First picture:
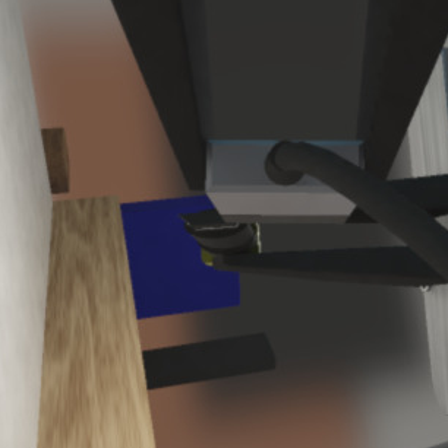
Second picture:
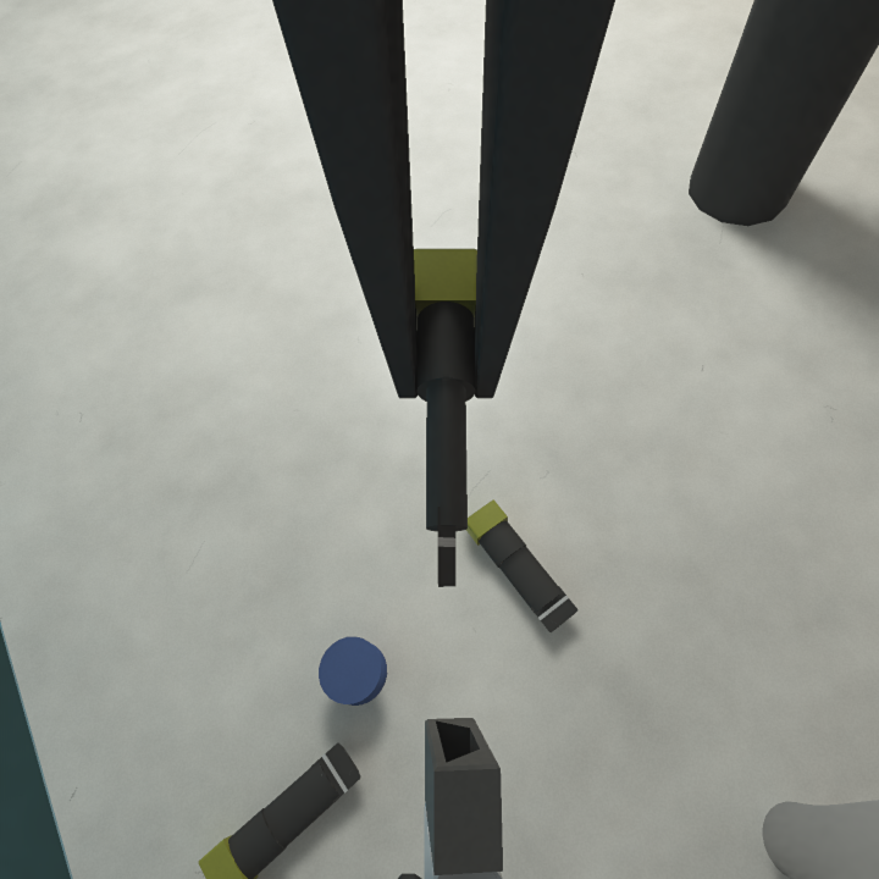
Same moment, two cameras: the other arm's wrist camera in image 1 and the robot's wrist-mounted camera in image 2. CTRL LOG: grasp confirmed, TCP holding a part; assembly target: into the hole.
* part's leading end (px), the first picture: (211, 217)
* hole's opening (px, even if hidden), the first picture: (284, 203)
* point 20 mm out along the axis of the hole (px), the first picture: (284, 217)
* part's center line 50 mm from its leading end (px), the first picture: (229, 240)
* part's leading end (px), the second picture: (447, 586)
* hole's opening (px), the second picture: (457, 738)
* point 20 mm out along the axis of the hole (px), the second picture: (456, 587)
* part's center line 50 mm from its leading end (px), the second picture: (445, 320)
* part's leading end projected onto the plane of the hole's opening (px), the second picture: (447, 710)
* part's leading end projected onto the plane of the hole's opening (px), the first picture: (201, 203)
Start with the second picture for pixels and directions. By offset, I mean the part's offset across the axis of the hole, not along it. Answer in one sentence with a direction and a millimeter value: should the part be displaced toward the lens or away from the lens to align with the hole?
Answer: It should be displaced 16.6 mm toward the lens.
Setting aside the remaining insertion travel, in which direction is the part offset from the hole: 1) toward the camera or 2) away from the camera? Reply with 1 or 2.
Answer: 2
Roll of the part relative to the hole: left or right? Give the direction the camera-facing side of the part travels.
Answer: left
